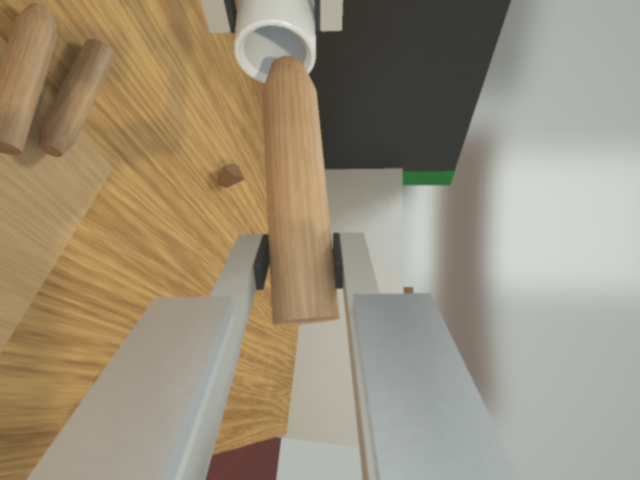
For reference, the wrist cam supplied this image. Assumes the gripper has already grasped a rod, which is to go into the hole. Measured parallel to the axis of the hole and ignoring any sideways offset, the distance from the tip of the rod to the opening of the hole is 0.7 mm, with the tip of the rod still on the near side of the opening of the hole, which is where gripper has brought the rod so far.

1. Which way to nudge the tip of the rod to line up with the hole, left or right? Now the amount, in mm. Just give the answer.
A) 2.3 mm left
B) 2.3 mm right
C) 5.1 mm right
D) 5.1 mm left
D
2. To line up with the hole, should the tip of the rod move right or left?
Left
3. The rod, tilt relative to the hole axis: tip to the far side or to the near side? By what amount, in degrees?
Far side, 1°
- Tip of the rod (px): [287, 69]
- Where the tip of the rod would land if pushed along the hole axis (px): [287, 68]
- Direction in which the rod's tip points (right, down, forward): [-0.09, -0.95, 0.30]
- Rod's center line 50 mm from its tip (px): [295, 175]
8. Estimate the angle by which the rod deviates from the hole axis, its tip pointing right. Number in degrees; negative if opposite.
-4
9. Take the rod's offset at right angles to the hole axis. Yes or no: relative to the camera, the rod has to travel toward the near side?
Yes
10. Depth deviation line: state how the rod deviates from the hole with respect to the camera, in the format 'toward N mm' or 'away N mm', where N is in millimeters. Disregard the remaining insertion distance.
away 5.5 mm
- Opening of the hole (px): [275, 57]
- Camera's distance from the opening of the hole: 16.0 cm
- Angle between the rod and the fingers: 46°
